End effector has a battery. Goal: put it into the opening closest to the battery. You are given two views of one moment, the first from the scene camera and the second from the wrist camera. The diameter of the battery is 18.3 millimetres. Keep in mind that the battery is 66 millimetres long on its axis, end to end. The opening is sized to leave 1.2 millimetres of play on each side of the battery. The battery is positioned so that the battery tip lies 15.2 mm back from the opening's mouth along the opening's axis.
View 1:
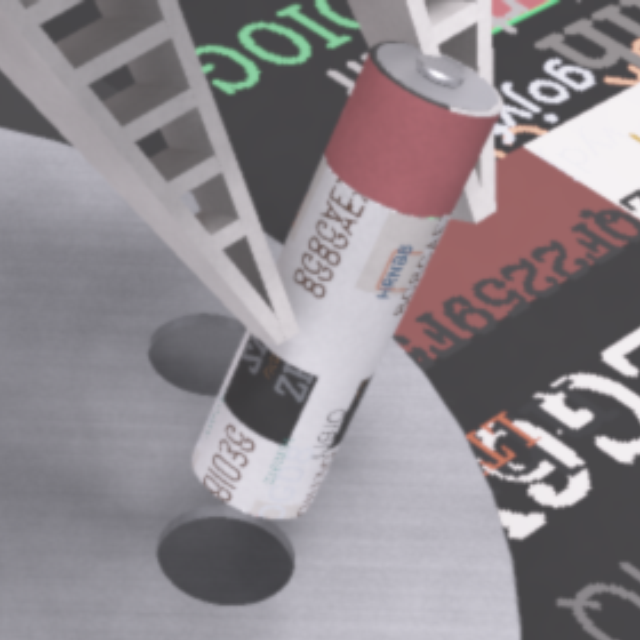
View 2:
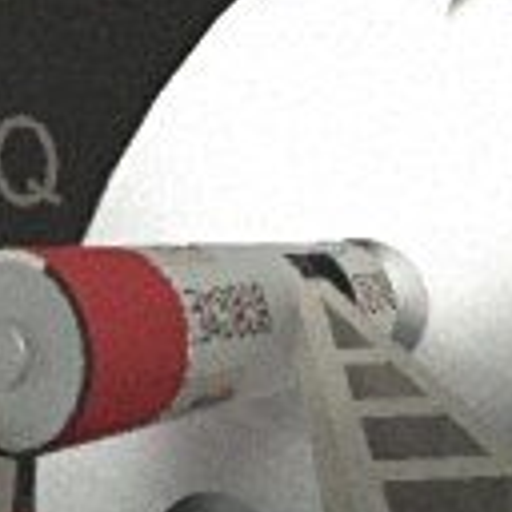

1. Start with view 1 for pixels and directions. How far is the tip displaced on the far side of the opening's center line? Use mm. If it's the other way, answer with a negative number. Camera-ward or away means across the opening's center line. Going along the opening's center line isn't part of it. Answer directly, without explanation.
0
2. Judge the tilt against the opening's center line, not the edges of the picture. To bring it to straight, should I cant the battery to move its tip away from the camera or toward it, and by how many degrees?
Tip away from the camera, 12°
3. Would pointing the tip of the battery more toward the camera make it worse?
Yes
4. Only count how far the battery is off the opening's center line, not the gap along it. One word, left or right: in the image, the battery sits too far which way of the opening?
right
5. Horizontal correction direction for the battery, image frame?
left
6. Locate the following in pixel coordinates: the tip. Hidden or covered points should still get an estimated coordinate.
(251,480)
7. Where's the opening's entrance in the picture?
(226,554)
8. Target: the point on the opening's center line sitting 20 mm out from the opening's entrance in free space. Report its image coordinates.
(240,456)
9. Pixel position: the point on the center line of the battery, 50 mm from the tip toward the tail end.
(390,178)
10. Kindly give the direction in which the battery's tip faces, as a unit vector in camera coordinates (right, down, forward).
[-0.34, 0.77, 0.55]
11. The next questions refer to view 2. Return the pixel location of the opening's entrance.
(358,305)
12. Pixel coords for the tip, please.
(332,306)
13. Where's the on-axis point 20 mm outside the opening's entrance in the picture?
(342,315)
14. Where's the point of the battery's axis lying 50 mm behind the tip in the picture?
(110,339)
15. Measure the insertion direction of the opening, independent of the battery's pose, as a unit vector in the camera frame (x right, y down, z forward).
[0.29, -0.04, 0.96]
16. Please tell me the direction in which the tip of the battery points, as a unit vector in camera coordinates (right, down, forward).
[0.57, -0.04, 0.82]
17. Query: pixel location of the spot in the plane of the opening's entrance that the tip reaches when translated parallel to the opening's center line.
(345,299)
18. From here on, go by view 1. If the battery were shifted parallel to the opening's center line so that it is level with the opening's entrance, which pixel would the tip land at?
(239,554)
